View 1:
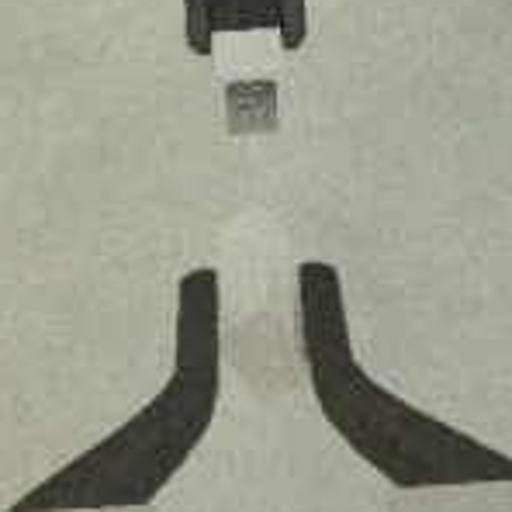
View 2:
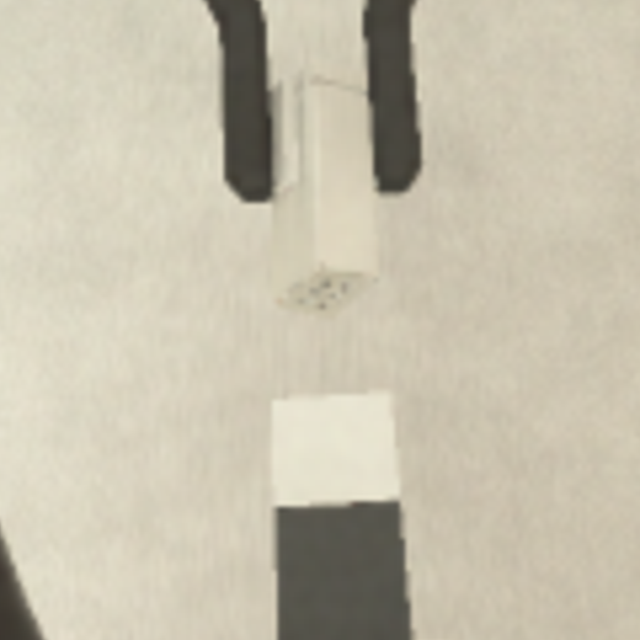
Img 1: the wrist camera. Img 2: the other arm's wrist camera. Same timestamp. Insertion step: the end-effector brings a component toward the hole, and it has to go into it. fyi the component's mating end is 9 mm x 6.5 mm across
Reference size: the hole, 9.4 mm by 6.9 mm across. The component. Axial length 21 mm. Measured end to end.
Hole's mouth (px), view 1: (251, 107)
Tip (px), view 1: (259, 239)
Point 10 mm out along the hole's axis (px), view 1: (255, 158)
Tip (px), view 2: (326, 294)
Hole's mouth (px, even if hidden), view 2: (333, 438)
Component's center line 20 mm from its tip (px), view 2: (318, 105)
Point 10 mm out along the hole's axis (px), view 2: (327, 336)
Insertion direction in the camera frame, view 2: [0.07, 0.70, -0.71]
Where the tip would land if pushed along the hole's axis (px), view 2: (336, 474)
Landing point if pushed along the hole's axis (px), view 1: (252, 137)
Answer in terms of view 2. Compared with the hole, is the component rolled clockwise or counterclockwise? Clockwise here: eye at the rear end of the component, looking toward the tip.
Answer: Counterclockwise
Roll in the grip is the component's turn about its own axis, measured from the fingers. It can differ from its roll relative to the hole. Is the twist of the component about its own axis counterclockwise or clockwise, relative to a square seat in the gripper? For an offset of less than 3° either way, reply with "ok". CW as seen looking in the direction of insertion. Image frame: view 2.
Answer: Counterclockwise
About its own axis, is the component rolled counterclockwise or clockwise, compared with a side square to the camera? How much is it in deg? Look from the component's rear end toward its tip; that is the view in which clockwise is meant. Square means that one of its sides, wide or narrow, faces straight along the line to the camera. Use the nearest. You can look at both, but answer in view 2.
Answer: Counterclockwise, 30°
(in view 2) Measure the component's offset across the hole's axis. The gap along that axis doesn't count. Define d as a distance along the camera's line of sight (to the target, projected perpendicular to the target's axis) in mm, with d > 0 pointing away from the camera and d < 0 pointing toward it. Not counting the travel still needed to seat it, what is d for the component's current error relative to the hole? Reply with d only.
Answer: 5.4
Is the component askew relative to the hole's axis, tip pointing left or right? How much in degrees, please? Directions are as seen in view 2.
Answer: Left, 1°
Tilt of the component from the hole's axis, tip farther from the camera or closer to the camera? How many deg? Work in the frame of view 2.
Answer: Farther, 11°
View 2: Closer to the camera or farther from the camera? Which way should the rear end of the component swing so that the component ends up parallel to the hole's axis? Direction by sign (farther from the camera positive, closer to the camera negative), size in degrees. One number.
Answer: 11
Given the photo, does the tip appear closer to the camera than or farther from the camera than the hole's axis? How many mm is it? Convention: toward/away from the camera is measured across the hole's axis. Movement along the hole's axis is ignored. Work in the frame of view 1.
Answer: Farther, 5.4 mm
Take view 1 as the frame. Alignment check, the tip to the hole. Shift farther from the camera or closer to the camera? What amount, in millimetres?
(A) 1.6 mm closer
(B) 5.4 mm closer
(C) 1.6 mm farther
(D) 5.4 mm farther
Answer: B
